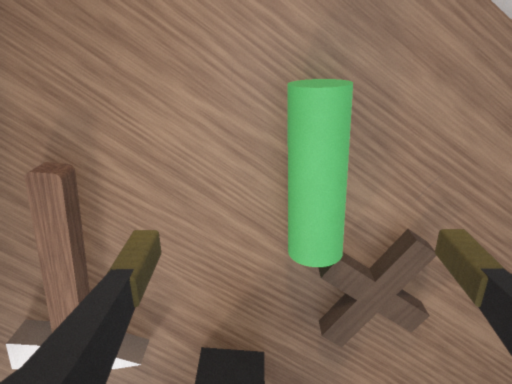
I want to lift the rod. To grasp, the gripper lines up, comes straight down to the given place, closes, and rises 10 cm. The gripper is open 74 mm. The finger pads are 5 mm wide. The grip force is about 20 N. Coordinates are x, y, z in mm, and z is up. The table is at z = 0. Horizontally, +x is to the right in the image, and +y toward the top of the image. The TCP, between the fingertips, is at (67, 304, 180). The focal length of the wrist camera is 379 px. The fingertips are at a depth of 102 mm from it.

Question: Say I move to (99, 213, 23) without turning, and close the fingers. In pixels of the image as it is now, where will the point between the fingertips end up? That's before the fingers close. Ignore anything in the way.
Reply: (315, 239)

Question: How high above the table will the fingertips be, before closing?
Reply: 23 mm

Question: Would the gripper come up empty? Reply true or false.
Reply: false
